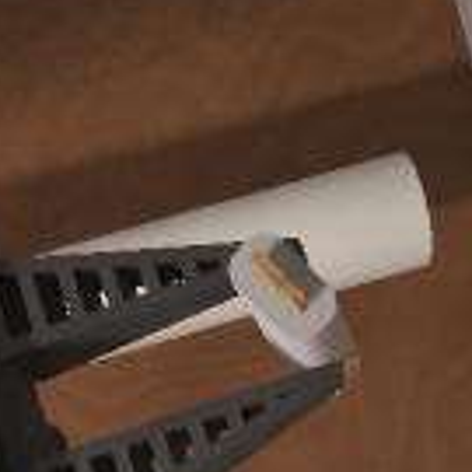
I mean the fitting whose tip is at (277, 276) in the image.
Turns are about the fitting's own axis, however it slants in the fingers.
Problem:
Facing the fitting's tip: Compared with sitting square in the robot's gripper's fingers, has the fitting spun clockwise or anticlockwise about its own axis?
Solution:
Anticlockwise
